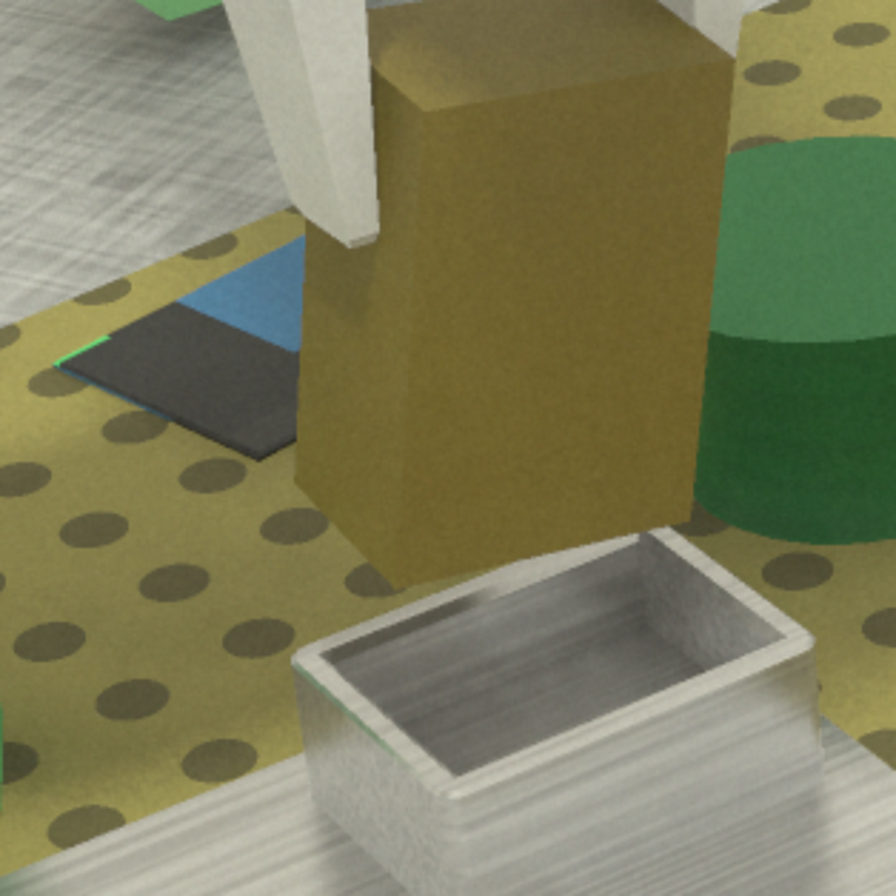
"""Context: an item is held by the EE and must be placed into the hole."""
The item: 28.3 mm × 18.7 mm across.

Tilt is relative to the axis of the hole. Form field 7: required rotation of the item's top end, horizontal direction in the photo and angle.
Left, 9°

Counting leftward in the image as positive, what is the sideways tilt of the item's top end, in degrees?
-9°

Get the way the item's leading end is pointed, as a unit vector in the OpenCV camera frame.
[-0.10, 0.87, 0.49]

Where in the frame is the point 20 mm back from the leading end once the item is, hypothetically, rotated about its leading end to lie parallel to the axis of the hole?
(468, 296)

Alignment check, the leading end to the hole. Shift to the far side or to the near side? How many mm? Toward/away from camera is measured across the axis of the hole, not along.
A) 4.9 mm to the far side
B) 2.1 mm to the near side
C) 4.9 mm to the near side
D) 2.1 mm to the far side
A

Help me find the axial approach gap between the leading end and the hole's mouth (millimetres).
18.3

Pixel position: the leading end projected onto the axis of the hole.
(531, 468)

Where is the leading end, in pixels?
(492, 502)

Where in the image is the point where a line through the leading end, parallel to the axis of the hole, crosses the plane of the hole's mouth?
(513, 680)

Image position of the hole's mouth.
(551, 646)

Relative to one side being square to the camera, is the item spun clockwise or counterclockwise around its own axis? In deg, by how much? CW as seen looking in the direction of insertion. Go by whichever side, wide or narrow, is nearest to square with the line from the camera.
31 degrees counterclockwise

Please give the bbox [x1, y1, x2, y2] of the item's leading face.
[294, 420, 690, 589]

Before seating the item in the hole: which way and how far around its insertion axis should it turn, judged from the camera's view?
counterclockwise 2°

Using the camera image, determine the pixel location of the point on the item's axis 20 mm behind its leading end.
(507, 295)
